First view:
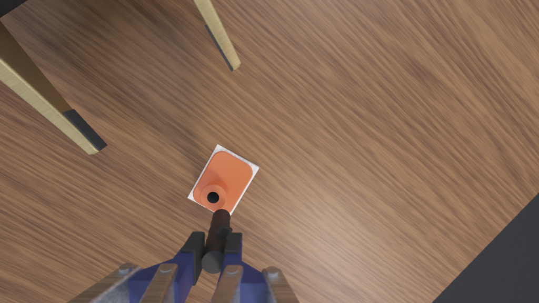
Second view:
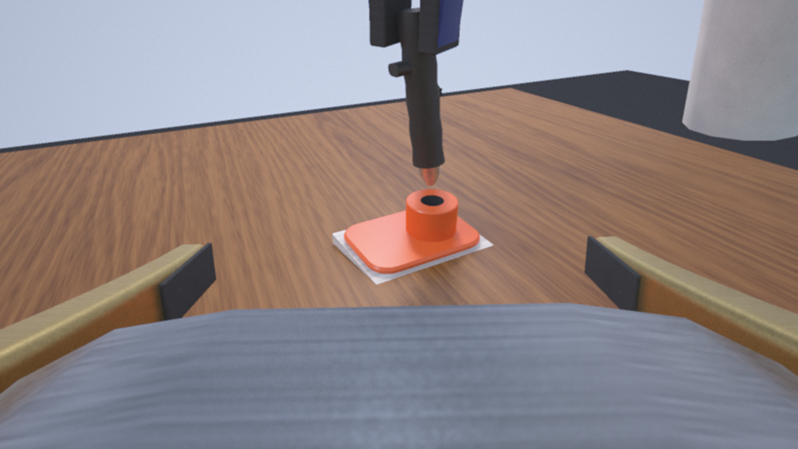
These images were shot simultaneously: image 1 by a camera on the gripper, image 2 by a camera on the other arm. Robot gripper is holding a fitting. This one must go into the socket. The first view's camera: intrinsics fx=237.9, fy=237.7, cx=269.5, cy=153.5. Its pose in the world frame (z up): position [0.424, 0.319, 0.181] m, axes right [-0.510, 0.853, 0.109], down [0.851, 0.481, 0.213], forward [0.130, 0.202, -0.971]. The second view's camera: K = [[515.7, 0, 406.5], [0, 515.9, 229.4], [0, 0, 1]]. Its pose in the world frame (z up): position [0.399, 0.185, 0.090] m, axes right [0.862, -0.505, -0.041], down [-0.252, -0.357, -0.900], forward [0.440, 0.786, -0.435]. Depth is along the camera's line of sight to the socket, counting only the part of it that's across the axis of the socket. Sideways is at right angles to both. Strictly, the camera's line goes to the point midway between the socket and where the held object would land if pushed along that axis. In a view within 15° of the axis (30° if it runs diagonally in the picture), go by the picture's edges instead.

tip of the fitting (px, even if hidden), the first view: (222, 212)
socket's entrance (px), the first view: (213, 197)
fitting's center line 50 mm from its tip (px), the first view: (216, 247)
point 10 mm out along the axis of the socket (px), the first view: (209, 202)
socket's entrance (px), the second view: (432, 200)
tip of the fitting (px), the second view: (430, 183)
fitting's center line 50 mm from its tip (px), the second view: (418, 51)
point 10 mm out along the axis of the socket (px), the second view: (433, 175)
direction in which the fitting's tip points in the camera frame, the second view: [0.11, 0.87, 0.49]
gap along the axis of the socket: 0.4 mm
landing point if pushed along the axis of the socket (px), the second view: (430, 184)
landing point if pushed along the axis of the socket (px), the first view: (222, 212)

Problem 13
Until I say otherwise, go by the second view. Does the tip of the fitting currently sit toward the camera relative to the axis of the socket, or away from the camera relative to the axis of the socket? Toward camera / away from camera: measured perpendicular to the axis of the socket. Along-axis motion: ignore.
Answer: away

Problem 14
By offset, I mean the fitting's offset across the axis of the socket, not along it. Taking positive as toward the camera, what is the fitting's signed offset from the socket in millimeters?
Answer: -13.0 mm

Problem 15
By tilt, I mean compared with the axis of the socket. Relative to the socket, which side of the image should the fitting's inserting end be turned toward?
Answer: Left

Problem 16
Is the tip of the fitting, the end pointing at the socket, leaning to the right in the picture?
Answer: Yes

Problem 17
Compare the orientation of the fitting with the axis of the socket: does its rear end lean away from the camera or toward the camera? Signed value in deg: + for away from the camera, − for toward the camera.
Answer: 1

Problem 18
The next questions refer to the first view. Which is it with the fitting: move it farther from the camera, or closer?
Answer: Move it closer to the camera, 6.8 mm.

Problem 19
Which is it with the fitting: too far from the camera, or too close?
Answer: Too far from the camera, 6.8 mm.

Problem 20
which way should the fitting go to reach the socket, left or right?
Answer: left

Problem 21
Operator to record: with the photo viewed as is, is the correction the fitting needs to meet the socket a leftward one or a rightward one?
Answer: Leftward
